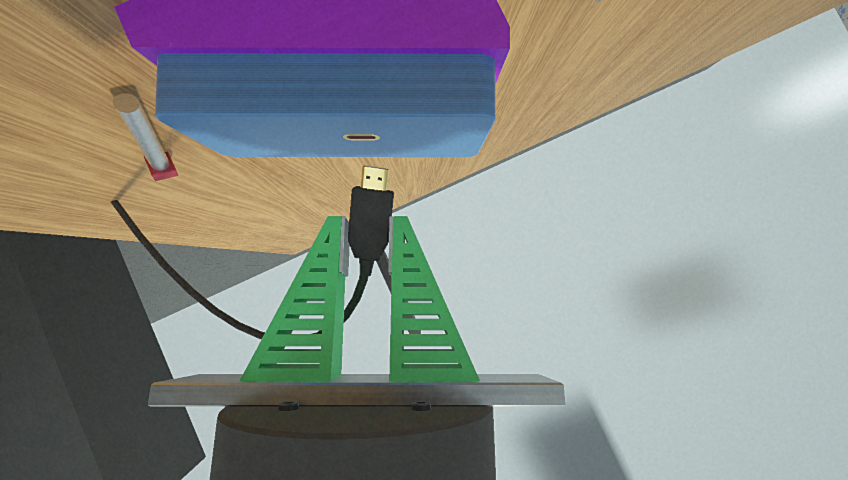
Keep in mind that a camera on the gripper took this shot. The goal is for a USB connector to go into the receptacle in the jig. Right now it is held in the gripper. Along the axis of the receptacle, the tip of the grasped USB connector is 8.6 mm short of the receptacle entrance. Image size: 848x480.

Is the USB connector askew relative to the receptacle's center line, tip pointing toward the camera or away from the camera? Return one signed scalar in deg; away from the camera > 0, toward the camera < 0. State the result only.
-20
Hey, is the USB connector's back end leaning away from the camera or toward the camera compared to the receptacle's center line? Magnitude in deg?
Away, 20 degrees
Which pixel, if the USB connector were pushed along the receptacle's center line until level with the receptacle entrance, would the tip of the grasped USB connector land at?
[375, 140]
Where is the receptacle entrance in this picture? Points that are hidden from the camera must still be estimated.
[361, 137]
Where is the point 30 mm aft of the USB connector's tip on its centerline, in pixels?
[367, 257]
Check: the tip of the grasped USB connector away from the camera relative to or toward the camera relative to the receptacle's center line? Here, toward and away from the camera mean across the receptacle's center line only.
Away
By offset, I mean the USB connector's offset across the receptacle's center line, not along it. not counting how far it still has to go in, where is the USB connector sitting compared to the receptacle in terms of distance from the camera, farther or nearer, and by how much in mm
farther, 2 mm
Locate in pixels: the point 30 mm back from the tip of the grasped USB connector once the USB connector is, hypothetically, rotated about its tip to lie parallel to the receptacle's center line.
[374, 263]
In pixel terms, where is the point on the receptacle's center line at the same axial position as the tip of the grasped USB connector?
[361, 164]
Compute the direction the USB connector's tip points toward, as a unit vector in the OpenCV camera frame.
[0.13, -0.96, -0.27]
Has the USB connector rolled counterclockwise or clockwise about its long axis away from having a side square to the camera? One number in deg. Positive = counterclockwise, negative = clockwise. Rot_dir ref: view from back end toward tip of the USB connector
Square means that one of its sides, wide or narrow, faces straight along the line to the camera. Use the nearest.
8
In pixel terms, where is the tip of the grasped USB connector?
[375, 167]
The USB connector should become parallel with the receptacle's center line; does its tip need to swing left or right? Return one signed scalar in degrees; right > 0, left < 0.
-4
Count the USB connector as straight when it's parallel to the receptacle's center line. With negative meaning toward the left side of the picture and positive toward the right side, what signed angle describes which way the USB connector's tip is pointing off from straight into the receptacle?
+4°
